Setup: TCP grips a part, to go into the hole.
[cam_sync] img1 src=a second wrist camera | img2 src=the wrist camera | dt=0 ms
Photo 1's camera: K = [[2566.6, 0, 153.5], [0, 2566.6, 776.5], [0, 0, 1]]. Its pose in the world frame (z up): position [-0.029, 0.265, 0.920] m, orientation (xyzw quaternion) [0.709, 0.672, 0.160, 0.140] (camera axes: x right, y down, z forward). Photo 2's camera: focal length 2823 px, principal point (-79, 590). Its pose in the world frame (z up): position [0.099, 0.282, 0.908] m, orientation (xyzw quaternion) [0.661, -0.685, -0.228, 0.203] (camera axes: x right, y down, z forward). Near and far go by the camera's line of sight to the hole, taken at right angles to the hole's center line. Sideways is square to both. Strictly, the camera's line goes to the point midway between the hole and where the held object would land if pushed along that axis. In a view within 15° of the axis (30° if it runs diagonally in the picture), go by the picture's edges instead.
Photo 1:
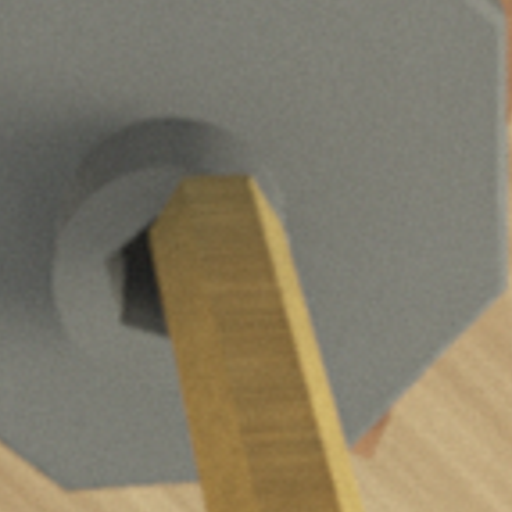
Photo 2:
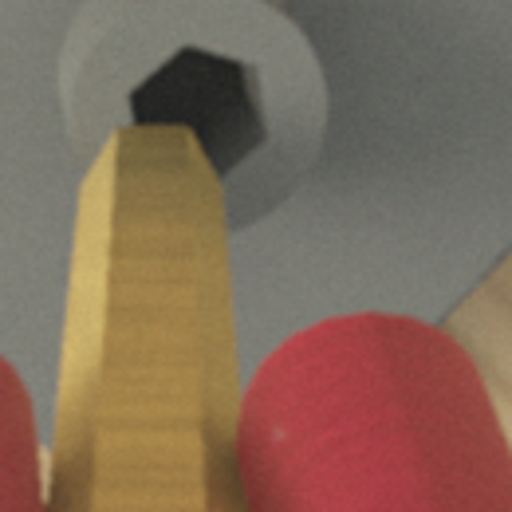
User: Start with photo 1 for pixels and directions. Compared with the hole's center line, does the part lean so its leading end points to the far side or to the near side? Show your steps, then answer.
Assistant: Leading end at (214, 225)
30 mm back along its center line: (268, 444)
If it were straight, that would be at (217, 410)
The difference has a component of 35.9 px to the far side
At about 14.73 px/mm, that's 35.9 / 14.73 = 2.4 mm
Its back end leans asin(2.4 / 30) = 5° that way, so its leading end points to the near side
Answer: near side
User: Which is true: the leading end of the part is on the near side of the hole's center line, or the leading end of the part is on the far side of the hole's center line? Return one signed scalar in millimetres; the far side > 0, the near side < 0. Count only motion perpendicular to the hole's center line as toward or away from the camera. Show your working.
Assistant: Photo 1: leading end at (214, 225), hole at (171, 280)
Photo 2: leading end at (151, 185), hole at (198, 116)
Let g be the gap along the axis, d the offset away from photo 1's camera, and s the offset to the right in photo 1
s ≈ 3.1 mm
In photo 1 it looks -4.0 mm out along the axis: 0.39 g + 0.92 d - 0.02 s = -4.0
In photo 2 it looks 3.0 mm out along the axis: 0.31 g - 0.87 d - 0.38 s = 3.0
Solving: g = 0.7 mm, d = -4.6 mm
Answer: -4.6
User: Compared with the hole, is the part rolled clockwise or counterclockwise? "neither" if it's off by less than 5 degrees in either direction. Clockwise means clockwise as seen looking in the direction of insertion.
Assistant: counterclockwise
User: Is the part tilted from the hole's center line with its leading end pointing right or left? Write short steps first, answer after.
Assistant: Leading end at (214, 225)
30 mm back along its center line: (268, 444)
If it were straight, that would be at (217, 410)
The difference has a component of 51.9 px right
At about 16.25 px/mm, that's 51.9 / 16.25 = 3.2 mm
Its back end leans asin(3.2 / 30) = 6° that way, so its leading end points left
Answer: left
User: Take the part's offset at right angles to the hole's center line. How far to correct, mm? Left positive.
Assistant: 3.1 mm
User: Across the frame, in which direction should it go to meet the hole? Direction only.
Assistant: left
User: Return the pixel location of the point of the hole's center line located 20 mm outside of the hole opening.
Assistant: (168, 401)
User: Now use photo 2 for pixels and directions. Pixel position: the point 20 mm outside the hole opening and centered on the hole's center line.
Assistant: (237, 212)
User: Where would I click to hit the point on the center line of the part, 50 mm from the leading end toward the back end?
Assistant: (149, 414)
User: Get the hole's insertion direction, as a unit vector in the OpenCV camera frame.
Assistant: [-0.03, -0.44, 0.90]
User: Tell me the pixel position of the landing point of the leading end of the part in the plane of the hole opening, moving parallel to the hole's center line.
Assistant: (150, 182)
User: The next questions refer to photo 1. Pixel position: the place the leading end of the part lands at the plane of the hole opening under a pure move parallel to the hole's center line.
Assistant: (214, 221)
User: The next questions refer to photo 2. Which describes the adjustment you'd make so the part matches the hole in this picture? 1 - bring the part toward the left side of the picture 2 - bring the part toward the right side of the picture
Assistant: 2
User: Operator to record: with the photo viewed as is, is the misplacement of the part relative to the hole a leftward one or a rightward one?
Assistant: Leftward
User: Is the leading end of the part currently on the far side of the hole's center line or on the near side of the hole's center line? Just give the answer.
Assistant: far side
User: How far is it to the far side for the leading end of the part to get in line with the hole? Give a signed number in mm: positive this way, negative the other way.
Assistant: -3.1
